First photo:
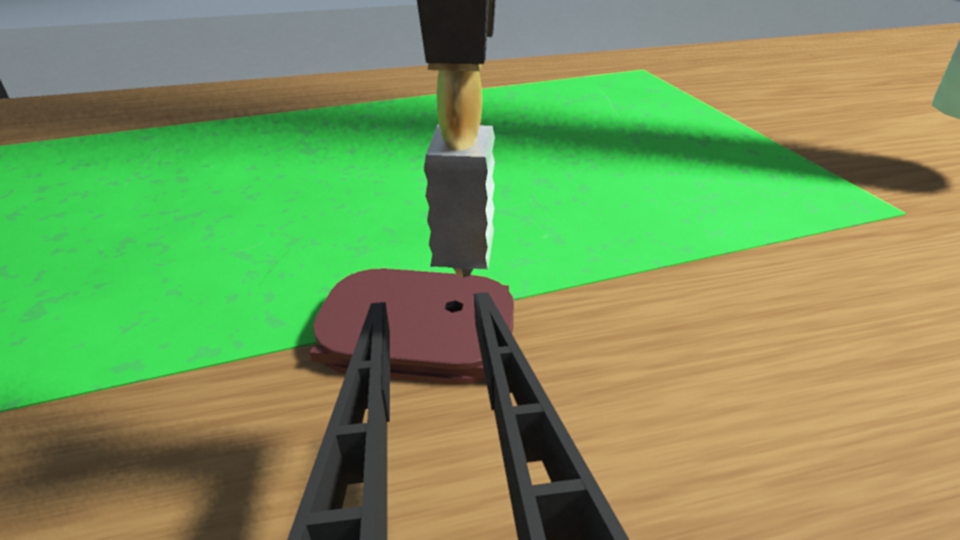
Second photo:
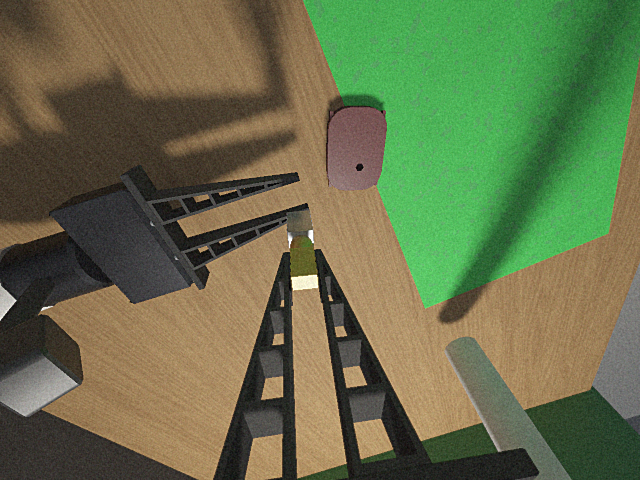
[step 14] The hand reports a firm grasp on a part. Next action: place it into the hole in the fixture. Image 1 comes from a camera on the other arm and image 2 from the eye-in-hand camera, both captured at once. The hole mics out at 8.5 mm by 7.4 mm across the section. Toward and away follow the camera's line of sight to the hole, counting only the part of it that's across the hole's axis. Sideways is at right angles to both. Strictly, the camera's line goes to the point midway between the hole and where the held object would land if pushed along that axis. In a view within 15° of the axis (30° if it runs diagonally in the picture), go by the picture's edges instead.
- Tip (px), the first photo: [463, 273]
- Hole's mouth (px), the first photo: [454, 306]
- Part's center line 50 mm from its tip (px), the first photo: [458, 78]
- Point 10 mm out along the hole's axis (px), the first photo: [453, 287]
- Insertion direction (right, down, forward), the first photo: [0.01, 0.81, 0.58]
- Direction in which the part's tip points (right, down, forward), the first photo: [0.01, 0.81, 0.58]
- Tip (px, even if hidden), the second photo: [298, 214]
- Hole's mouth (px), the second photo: [359, 167]
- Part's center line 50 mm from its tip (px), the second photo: [301, 250]
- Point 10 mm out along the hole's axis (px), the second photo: [362, 170]
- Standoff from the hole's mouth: 64 mm
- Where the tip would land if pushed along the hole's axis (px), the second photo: [295, 184]
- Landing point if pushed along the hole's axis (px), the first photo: [468, 435]

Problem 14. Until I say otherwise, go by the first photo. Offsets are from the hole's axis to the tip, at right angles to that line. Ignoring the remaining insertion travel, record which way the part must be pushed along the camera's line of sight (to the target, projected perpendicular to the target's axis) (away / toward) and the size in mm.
Away, 66 mm

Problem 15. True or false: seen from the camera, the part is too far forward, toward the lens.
True

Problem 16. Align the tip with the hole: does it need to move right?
No

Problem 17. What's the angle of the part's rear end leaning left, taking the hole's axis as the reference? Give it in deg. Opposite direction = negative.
0
